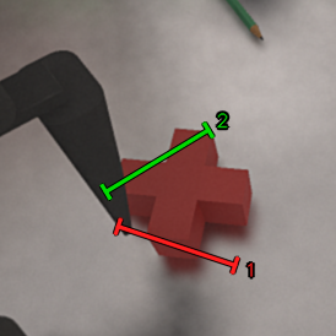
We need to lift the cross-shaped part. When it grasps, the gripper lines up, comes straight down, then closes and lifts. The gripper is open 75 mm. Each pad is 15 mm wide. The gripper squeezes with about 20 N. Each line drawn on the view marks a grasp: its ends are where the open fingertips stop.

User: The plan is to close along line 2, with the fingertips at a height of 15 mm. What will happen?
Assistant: It slips out as the fingers close.
